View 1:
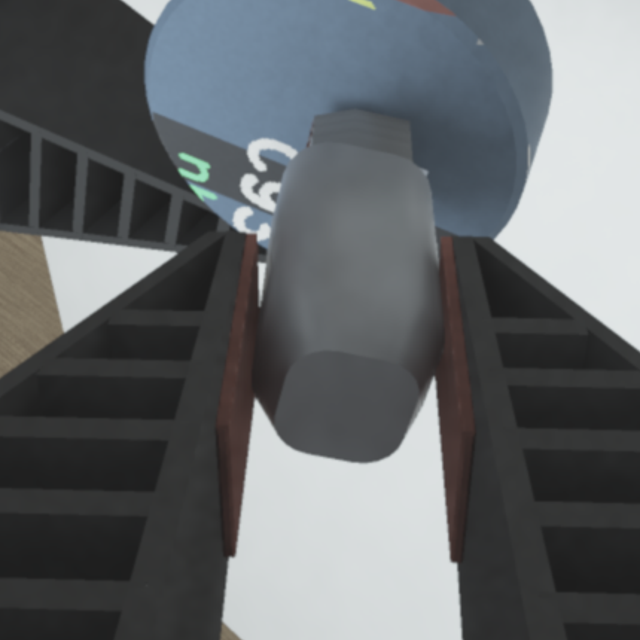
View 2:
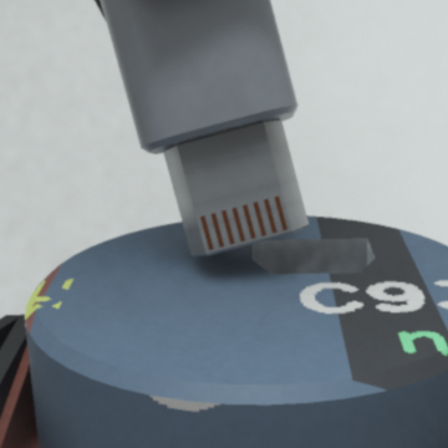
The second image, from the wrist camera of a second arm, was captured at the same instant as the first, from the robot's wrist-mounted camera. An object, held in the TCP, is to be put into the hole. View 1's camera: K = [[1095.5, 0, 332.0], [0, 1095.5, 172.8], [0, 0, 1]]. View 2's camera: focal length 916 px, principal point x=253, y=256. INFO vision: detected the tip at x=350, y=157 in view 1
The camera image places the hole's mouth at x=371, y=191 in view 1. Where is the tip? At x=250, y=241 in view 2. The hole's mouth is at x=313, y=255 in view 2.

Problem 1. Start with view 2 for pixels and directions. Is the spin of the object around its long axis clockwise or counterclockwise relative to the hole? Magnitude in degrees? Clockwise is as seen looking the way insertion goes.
1° counterclockwise

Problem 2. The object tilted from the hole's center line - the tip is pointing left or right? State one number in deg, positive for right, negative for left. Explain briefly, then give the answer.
Tip at x=250, y=241
20 mm back along its center line: x=201, y=57
If it were straight, that would be at x=246, y=50
The difference has a component of 48.2 px left
At about 9.8 px/mm, that's 48.2 / 9.8 = 4.9 mm
Its tail end leans asin(4.9 / 20) = 14° that way, so its tip points right
Final answer: 14

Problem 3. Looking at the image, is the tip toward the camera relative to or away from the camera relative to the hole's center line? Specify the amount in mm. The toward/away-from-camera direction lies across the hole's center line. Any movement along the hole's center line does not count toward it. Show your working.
View 2: tip at x=250, y=241, hole at x=313, y=255
View 1: tip at x=350, y=157, hole at x=371, y=191
Let g be the gap along the axis, d the offset away from view 2's camera, and s the offset to the right in view 2
s ≈ -6.7 mm
In view 2 it looks 1.5 mm out along the axis: 0.94 g + 0.34 d + 0.01 s = 1.5
In view 1 it looks -3.9 mm across the axis (right is positive): 1.0 d + 0.06 s = -3.9
Solving: g = 2.9 mm, d = -3.5 mm
Final answer: 3.5 mm toward

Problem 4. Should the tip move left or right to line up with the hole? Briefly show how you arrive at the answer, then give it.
Tip at x=250, y=241, hole at x=313, y=255
Gap along the axis ≈ 2.9 mm
Pushed straight in, it lands at x=251, y=267
Its miss has a component of 61.9 px left
Scale that way ≈ 9.17 px/mm
Offset = 61.9 / 9.17 = 6.8 mm
Final answer: Right

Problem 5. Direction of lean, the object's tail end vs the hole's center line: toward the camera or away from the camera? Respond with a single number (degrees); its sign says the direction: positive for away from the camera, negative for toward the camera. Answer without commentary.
15

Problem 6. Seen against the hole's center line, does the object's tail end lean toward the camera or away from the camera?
Away

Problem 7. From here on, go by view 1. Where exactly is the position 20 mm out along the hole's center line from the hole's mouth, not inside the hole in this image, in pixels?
x=315, y=307

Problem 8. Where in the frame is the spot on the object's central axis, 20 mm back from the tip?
x=348, y=256

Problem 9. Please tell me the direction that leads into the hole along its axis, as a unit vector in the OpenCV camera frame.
[0.33, -0.62, 0.71]

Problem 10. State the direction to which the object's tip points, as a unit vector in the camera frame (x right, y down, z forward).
[0.02, -0.51, 0.86]

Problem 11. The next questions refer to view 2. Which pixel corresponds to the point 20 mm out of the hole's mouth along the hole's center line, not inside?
x=313, y=73

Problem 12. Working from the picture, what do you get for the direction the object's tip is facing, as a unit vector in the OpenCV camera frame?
[0.26, 0.96, 0.07]

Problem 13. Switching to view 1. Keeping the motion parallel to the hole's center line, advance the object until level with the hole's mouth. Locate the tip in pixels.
x=358, y=142
